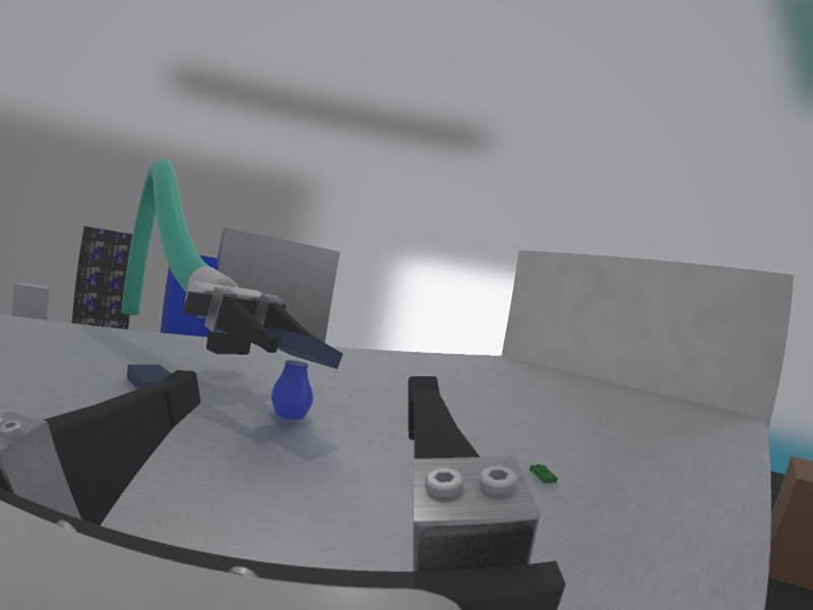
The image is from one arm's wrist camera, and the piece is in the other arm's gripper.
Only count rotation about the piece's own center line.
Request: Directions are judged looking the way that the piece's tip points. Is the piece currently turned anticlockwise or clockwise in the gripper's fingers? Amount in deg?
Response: anticlockwise, 19 degrees
